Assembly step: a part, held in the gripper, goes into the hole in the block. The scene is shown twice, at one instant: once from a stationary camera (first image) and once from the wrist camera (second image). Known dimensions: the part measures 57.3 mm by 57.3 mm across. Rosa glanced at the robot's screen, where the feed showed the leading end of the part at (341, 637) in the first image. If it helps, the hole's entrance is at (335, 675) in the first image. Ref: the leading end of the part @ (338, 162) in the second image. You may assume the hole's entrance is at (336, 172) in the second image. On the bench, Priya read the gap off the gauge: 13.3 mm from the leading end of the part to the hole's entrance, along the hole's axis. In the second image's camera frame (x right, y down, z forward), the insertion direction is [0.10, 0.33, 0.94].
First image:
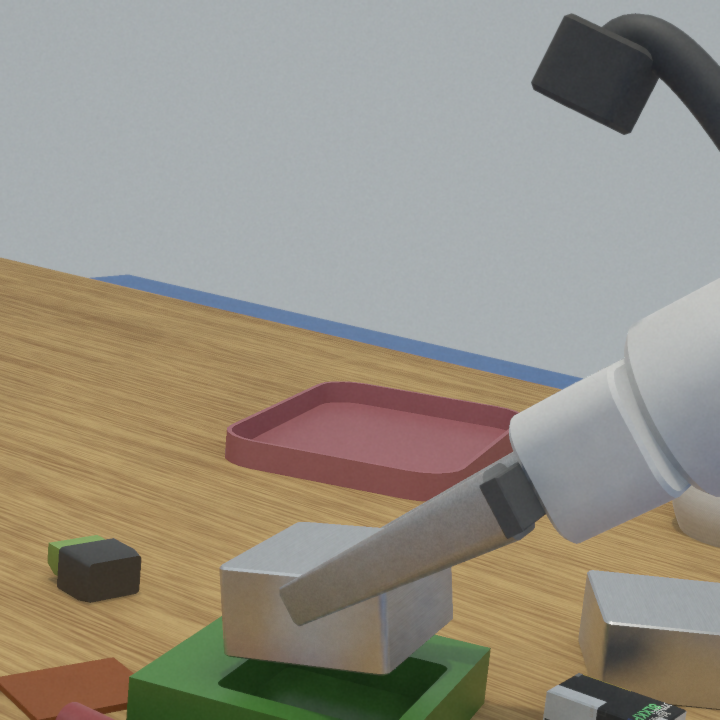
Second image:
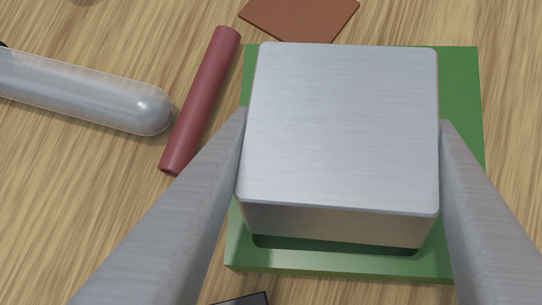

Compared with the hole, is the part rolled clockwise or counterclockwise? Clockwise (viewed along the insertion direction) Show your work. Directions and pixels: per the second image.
Across its bottom, its midline runs from (259, 156) to (421, 168)
Matched to the hole, that would run from (259, 159) to (420, 165)
So it's rolled about 2° clockwise
So: Clockwise
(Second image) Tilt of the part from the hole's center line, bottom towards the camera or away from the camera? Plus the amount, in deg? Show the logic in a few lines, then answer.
Bottom at (338, 162)
20 mm back along its center line: (339, 134)
If it were straight, that would be at (340, 142)
The difference has a component of 8.5 px away from the camera
At about 2.98 px/mm, that's 8.5 / 2.98 = 2.9 mm
Its rear end leans asin(2.9 / 20) = 8° that way, so its bottom points towards the camera
So: Towards, 8 deg
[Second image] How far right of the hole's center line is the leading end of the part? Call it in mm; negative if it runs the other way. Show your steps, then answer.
Bottom at (338, 162), hole at (336, 172)
Gap along the axis ≈ 13.3 mm
Pushed straight in, it lands at (337, 173)
Its miss has a component of 1.4 px right
Scale that way ≈ 2.71 px/mm
Offset = 1.4 / 2.71 = 0.5 mm
So: 0.5
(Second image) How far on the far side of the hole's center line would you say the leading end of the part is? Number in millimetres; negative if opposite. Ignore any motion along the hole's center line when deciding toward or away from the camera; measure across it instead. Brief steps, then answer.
The second image: bottom at (338, 162), hole at (336, 172)
The first image: bottom at (341, 637), hole at (335, 675)
Let g be the gap along the axis, d the offset away from the second image's camera, and s the offset to the right in the second image
s ≈ 0.5 mm
In the second image it looks 3.6 mm out along the axis: 0.3 g + 0.96 d = 3.6
In the first image it looks 12.4 mm out along the axis: 0.92 g + 0.16 d + 0.36 s = 12.4
Solving: g = 13.4 mm, d = -0.4 mm
So: -0.4
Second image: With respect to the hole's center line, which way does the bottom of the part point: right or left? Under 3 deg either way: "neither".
neither
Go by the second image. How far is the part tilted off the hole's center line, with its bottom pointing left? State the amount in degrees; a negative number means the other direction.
-1
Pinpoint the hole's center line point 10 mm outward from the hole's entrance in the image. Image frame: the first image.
(338, 646)
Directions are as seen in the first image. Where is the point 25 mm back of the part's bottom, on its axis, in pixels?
(338, 562)
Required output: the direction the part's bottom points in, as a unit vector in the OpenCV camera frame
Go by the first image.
[0.04, 0.99, 0.16]
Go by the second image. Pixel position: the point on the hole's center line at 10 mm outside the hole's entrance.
(336, 164)
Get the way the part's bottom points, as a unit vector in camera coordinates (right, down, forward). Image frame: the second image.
[0.09, 0.46, 0.88]
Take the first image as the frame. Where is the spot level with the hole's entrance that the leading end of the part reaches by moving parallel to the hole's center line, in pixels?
(337, 675)
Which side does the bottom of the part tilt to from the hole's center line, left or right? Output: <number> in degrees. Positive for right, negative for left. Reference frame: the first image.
8
